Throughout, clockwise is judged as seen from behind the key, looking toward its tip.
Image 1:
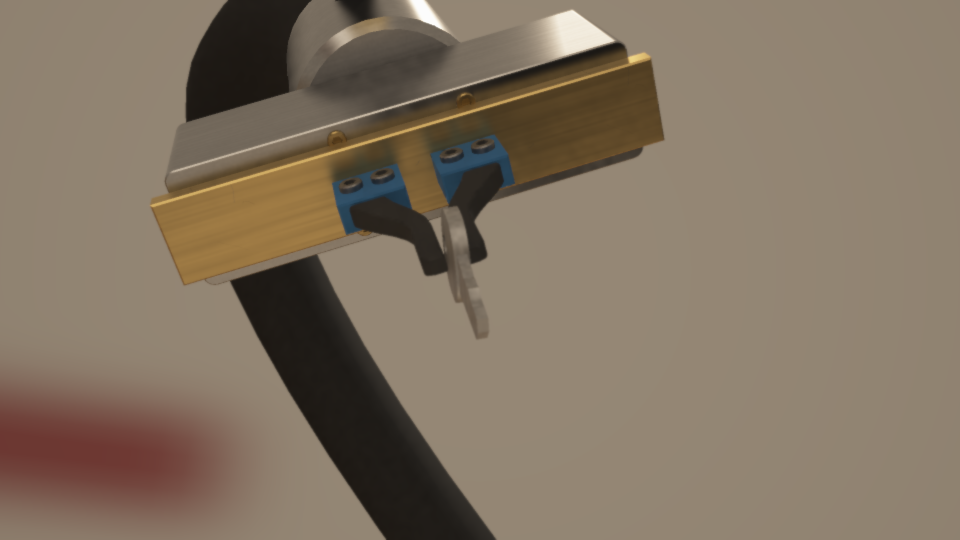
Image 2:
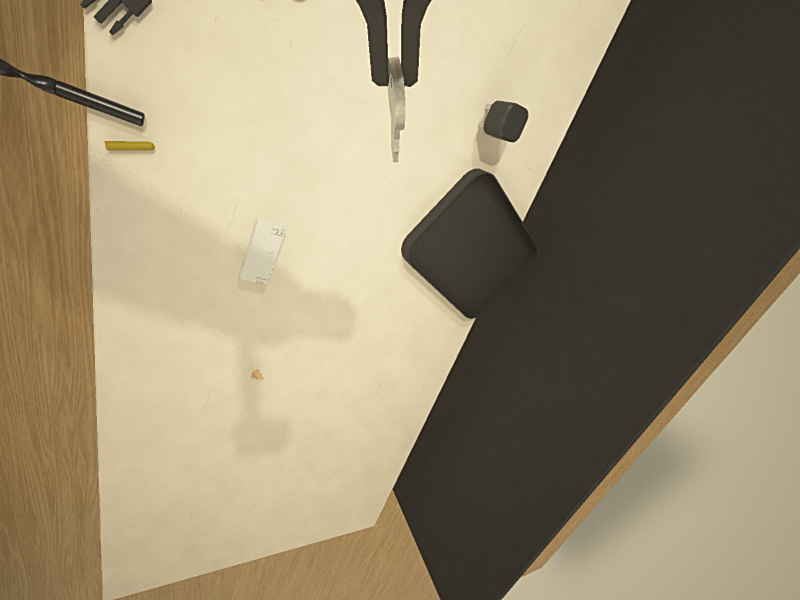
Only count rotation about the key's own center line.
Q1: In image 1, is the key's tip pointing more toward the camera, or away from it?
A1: Toward

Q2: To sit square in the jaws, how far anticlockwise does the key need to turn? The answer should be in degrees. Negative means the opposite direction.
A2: -9.2

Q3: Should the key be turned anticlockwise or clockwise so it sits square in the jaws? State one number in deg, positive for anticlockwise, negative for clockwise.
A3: -9.2
